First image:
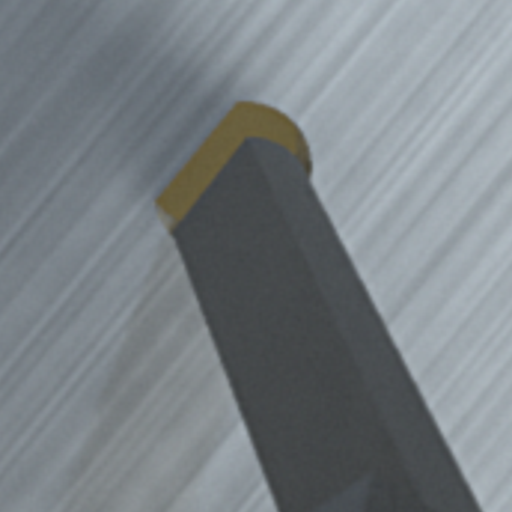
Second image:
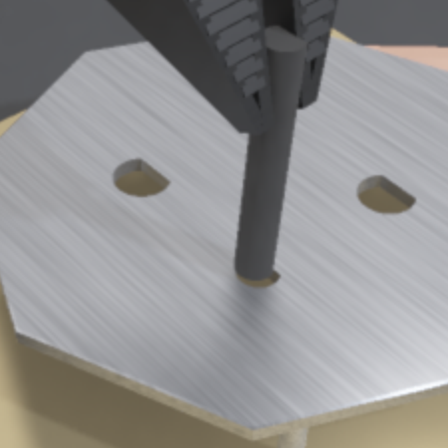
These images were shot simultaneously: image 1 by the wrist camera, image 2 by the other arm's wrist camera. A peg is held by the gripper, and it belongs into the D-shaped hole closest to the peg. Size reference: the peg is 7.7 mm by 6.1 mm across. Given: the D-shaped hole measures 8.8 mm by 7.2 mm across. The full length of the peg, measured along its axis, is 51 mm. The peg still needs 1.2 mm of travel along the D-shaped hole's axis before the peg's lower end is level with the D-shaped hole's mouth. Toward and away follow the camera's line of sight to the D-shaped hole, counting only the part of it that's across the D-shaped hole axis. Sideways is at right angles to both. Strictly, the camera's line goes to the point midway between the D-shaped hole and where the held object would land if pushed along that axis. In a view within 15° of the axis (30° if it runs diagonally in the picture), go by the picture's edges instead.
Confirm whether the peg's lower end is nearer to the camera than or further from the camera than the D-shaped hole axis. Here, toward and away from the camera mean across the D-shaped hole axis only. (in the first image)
further

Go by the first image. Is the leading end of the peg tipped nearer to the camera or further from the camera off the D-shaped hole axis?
further

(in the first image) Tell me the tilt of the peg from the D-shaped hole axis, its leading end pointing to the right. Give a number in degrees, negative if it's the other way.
1
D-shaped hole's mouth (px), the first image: (233, 178)
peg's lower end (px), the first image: (240, 205)
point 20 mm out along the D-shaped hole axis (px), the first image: (328, 373)
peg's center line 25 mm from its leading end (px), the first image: (352, 454)
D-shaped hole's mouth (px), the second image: (258, 271)
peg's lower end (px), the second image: (253, 266)
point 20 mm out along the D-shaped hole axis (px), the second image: (265, 192)
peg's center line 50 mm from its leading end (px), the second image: (283, 41)
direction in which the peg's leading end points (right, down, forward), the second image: [-0.04, 0.70, 0.72]
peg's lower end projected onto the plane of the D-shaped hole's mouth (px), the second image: (253, 271)
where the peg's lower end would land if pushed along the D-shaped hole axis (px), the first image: (235, 195)

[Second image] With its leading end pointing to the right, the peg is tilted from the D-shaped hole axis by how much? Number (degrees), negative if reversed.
-2

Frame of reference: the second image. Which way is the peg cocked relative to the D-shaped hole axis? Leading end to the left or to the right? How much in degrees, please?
left, 2°

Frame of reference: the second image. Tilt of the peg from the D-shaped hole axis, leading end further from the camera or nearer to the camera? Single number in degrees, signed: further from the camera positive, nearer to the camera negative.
-2

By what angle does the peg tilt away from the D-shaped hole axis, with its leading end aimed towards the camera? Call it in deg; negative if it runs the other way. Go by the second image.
2
